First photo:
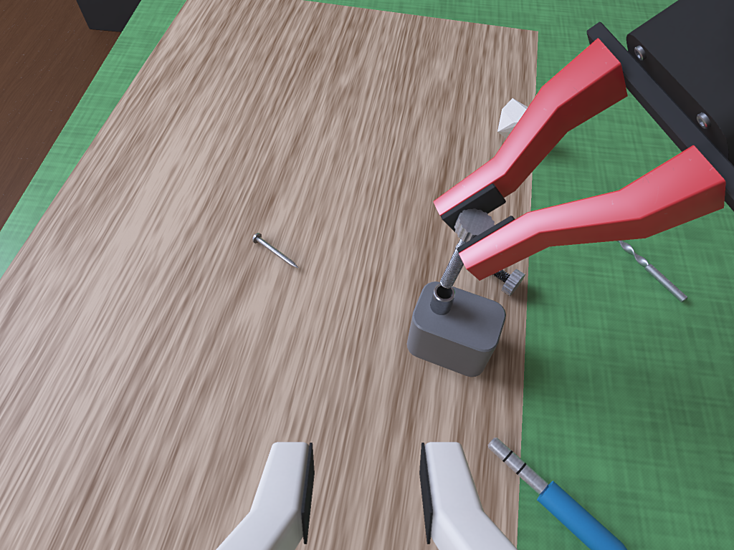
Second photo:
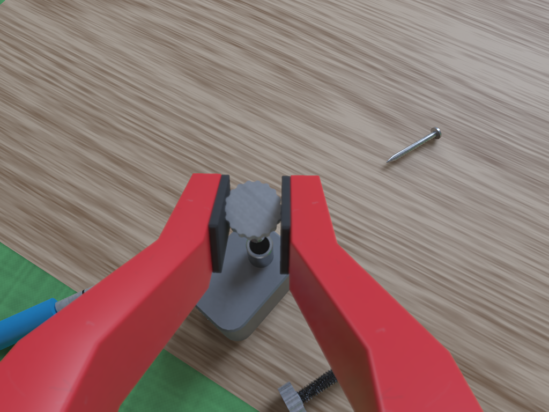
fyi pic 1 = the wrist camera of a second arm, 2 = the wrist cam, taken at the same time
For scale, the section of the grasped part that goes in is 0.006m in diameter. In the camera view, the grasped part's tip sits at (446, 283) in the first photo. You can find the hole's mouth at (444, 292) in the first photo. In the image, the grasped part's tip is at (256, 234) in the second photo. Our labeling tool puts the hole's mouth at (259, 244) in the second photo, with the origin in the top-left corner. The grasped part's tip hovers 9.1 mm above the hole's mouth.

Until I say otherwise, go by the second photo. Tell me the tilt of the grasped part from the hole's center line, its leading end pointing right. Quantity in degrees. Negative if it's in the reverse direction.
0
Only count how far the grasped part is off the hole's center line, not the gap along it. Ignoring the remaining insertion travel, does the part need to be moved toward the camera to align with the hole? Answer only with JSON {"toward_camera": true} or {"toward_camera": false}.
{"toward_camera": true}
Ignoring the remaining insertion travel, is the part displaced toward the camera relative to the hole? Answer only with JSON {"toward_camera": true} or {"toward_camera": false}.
{"toward_camera": false}
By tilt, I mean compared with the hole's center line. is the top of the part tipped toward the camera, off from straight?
yes
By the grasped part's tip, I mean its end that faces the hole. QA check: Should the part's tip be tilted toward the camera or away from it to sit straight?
The tip should be tilted 10° toward the camera.
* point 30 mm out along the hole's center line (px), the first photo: (455, 254)
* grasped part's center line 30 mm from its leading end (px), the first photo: (468, 238)
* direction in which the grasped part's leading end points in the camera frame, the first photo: [-0.17, 0.59, 0.79]
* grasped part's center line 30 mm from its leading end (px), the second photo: (254, 216)
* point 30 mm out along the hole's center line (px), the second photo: (255, 212)
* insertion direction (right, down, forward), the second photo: [0.00, 0.40, 0.92]
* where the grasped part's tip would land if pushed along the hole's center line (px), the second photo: (257, 242)
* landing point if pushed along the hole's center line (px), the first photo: (443, 293)
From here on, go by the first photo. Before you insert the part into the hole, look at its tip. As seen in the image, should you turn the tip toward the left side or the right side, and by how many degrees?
The right side, 7 degrees
